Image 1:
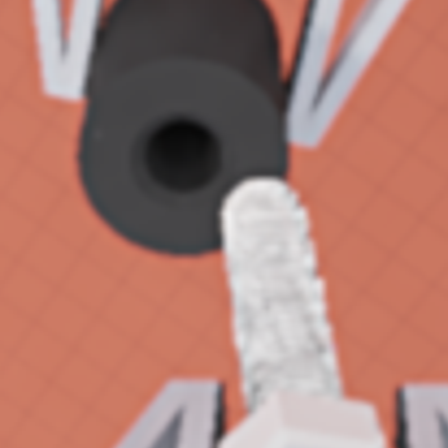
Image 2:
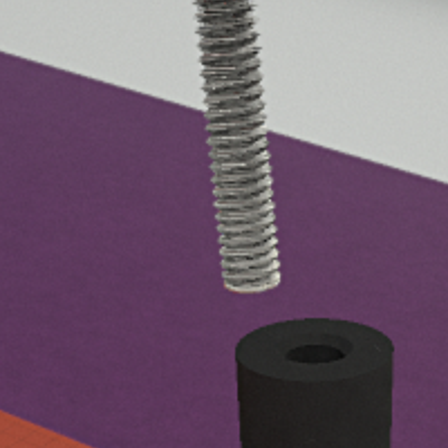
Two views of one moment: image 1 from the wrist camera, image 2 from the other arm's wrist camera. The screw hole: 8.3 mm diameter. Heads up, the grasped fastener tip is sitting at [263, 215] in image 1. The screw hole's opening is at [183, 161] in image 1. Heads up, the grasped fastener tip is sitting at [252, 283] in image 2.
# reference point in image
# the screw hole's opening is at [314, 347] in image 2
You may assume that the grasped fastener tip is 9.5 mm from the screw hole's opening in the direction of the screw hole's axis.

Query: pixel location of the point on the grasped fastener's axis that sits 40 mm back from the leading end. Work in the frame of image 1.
[296, 414]

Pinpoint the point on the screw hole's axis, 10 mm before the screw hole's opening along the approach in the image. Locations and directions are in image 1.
[180, 199]

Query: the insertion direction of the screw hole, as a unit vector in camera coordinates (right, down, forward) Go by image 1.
[-0.01, -0.47, 0.88]

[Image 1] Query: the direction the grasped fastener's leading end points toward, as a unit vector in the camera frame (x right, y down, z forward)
[-0.06, -0.47, 0.88]

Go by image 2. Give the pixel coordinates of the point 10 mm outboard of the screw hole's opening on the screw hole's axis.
[313, 279]

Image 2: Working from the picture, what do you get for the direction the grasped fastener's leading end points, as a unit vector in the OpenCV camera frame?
[0.07, 0.88, 0.48]

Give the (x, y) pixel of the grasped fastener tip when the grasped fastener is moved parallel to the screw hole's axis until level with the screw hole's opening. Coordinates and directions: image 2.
[255, 348]

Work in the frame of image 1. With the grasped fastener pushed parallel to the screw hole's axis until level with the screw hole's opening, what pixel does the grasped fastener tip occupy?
[261, 178]

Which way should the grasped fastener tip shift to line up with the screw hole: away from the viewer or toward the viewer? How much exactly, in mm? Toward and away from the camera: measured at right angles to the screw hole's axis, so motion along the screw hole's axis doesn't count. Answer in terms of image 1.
toward, 2 mm

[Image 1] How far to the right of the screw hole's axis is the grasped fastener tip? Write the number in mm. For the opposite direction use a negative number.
8

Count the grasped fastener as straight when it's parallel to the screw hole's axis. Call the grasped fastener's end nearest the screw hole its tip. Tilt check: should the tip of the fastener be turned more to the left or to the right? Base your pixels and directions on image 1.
right

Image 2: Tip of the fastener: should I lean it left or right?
Left.

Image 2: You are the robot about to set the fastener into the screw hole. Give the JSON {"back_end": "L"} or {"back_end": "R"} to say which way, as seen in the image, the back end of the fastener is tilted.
{"back_end": "L"}
